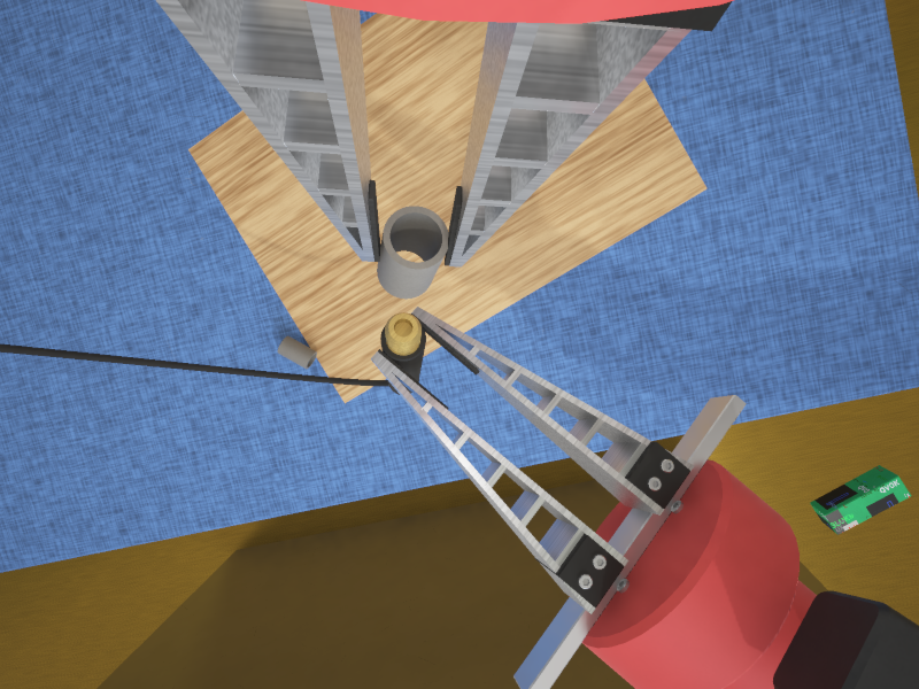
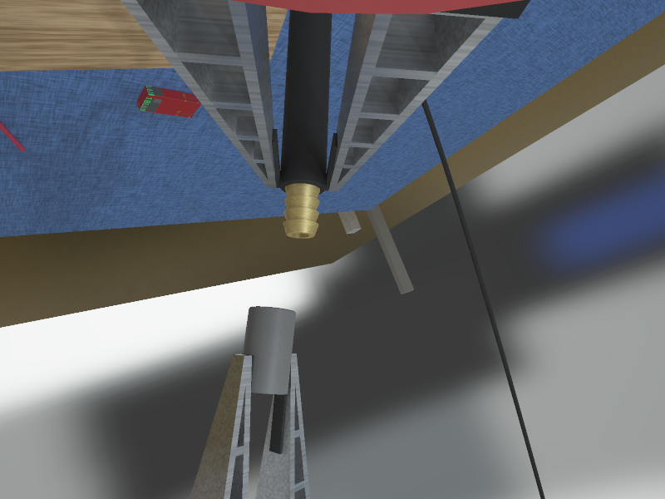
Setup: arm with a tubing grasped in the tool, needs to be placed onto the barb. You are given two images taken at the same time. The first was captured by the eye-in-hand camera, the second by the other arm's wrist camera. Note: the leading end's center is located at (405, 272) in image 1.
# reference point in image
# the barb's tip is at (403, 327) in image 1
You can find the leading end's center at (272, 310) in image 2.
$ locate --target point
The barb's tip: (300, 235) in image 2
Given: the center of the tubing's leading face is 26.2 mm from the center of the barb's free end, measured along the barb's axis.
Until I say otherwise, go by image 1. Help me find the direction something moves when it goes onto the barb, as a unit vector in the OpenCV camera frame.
[-0.08, 0.21, 0.98]

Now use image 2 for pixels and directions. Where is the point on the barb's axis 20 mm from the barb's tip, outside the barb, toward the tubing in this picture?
(297, 291)

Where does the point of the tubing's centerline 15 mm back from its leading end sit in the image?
(267, 353)

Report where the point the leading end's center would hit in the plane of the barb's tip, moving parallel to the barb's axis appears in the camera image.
(276, 238)

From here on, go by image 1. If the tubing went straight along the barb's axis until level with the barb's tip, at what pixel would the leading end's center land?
(405, 297)

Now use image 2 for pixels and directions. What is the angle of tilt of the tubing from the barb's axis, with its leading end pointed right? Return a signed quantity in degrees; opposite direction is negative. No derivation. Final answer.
+3

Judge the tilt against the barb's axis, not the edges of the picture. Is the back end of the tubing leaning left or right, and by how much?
Left, 3°

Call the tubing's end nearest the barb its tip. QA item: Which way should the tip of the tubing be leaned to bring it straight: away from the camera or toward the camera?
The tip should be leaned 5° toward the camera.

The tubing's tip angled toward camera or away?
away

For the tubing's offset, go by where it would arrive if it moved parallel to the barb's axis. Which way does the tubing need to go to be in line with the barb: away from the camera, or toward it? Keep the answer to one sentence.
It needs to go toward the camera.

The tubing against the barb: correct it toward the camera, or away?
toward the camera

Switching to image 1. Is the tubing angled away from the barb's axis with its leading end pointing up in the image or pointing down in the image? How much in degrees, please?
0 deg

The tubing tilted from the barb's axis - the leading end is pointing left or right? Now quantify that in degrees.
6 deg left
